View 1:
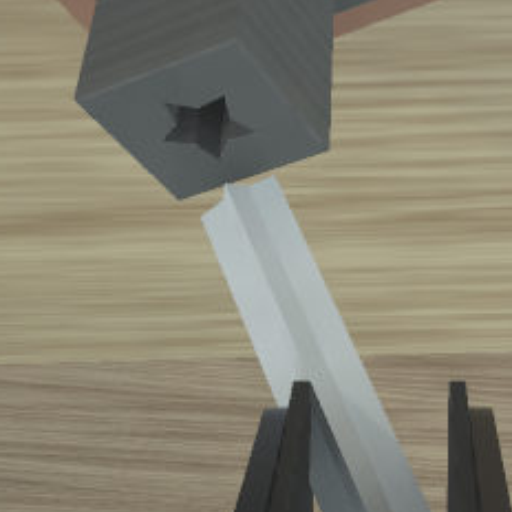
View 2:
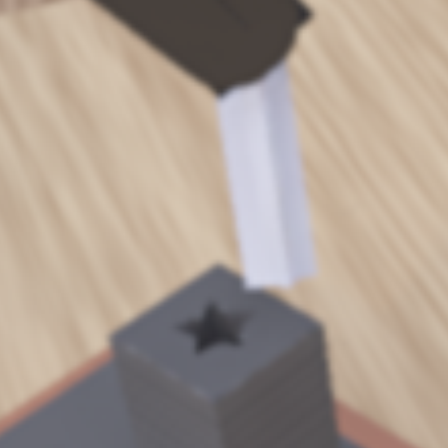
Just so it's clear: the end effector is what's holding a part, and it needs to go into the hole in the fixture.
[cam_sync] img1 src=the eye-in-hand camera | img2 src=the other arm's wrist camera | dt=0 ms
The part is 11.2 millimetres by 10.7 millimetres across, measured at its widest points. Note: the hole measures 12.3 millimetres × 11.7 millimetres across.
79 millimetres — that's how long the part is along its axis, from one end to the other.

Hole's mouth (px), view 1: x=205, y=128
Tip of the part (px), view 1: x=243, y=201
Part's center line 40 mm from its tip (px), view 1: x=361, y=472
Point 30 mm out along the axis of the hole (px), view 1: x=179, y=334
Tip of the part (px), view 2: x=279, y=278
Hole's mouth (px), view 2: x=216, y=327
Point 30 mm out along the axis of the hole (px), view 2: x=183, y=164
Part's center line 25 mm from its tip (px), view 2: x=254, y=116
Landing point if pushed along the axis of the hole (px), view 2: x=281, y=291
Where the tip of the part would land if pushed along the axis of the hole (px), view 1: x=244, y=185
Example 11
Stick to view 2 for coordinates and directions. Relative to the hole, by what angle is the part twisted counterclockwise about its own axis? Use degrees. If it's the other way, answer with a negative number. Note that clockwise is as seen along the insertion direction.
-25
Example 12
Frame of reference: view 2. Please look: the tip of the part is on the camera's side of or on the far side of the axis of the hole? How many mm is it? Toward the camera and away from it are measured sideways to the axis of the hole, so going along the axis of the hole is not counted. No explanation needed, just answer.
Far side, 6.0 mm
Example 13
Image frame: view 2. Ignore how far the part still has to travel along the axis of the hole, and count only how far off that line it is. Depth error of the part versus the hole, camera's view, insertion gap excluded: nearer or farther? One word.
farther
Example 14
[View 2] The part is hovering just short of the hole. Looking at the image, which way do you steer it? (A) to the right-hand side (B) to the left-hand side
B
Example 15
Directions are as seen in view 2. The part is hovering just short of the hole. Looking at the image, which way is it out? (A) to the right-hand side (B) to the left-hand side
A
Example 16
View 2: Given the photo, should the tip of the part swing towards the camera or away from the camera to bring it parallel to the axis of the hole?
Away
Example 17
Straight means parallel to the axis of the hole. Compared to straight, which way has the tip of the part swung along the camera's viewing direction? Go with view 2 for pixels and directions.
Toward the camera
